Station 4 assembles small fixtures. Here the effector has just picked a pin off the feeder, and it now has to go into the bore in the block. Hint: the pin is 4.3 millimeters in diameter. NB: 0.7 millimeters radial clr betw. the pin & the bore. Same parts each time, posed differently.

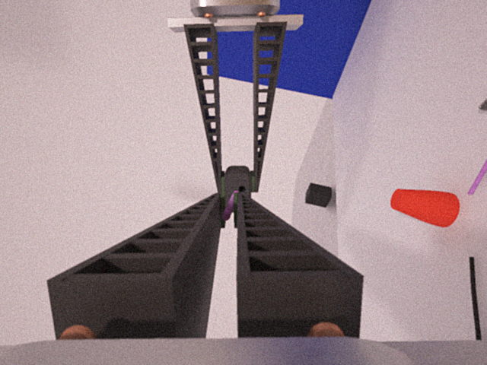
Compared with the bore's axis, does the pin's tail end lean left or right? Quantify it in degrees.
4 degrees left

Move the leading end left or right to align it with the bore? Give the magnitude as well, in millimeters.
4 mm right

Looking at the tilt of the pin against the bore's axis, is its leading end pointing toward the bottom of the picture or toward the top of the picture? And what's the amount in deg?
3 degrees down

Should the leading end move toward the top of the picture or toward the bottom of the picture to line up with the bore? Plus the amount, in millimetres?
1 mm up
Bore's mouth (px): [242, 189]
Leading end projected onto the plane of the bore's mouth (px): [236, 190]

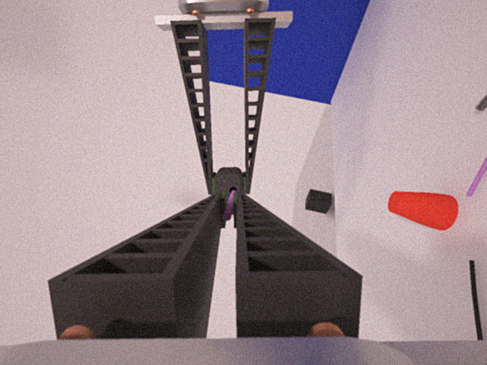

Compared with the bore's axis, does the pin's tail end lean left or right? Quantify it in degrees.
2 degrees left

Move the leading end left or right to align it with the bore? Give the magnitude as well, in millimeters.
1 mm left

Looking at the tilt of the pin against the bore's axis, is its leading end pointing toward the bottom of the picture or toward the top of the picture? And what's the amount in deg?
2 degrees down

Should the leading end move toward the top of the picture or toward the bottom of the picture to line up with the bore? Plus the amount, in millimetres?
1 mm up
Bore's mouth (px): [233, 190]
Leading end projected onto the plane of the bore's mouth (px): [234, 191]

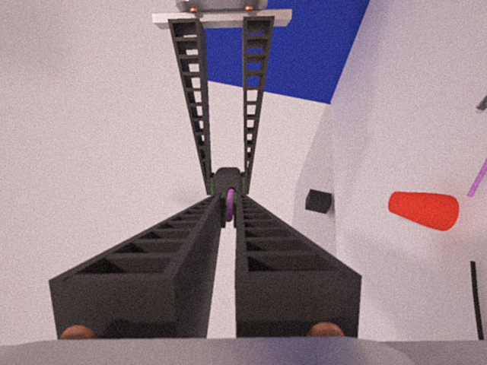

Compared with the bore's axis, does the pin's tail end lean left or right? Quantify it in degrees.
0 degrees

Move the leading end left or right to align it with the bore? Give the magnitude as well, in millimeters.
0 mm

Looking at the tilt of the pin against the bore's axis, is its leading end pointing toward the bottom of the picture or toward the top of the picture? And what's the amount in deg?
0 degrees

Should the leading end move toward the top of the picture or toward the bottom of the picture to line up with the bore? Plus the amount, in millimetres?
0 mm
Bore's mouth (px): [231, 190]
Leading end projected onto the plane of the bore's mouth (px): [231, 190]

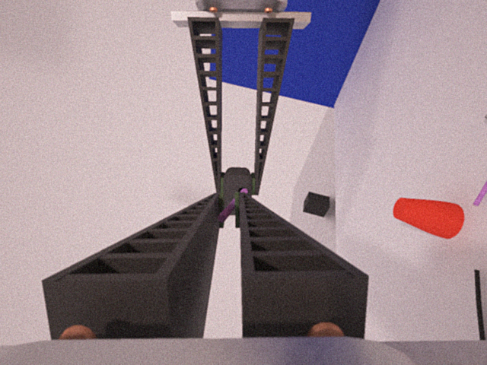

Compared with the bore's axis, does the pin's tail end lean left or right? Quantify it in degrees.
11 degrees left

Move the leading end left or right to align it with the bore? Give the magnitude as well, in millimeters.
2 mm left

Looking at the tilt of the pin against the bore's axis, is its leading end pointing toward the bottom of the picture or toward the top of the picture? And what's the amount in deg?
1 degree up

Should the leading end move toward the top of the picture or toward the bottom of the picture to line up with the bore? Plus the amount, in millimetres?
1 mm down
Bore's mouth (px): [241, 191]
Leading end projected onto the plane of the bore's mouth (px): [244, 190]

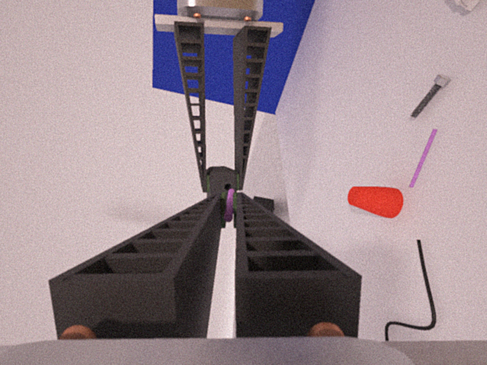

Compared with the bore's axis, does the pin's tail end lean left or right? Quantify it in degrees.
12 degrees left

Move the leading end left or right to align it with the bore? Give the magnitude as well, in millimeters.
0 mm

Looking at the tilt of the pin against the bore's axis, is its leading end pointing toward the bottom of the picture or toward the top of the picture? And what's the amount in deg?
2 degrees up

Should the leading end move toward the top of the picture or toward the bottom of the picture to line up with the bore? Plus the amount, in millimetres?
1 mm up
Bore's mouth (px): [228, 187]
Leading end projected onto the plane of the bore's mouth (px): [228, 188]

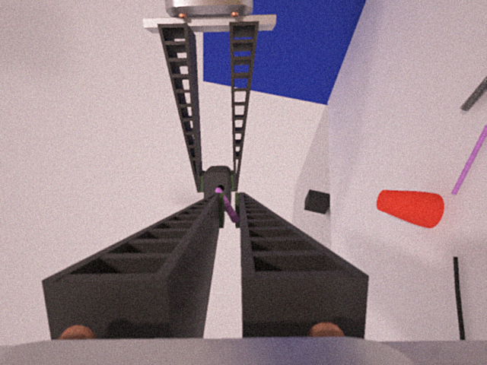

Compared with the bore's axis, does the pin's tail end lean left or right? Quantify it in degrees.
11 degrees right

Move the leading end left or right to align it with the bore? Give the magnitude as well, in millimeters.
1 mm right

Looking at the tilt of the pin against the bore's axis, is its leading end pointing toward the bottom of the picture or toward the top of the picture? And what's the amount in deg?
2 degrees up

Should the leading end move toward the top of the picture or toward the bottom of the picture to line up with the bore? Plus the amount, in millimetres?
1 mm down
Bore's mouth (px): [220, 188]
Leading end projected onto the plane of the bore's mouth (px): [219, 187]

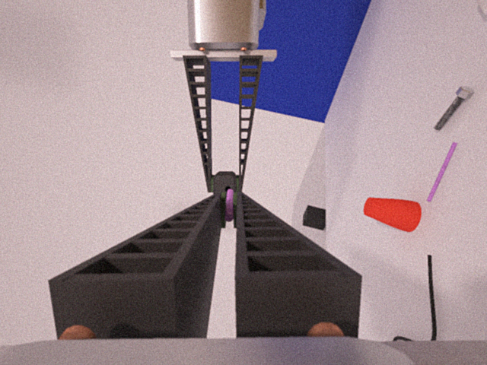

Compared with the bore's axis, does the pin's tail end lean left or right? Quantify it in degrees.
1 degree right

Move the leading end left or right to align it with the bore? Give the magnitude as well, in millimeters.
4 mm left

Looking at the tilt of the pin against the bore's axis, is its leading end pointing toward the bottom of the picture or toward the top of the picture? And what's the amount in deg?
3 degrees up

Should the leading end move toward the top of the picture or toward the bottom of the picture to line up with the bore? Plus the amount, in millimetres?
5 mm down
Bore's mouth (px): [227, 189]
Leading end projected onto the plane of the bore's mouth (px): [231, 184]
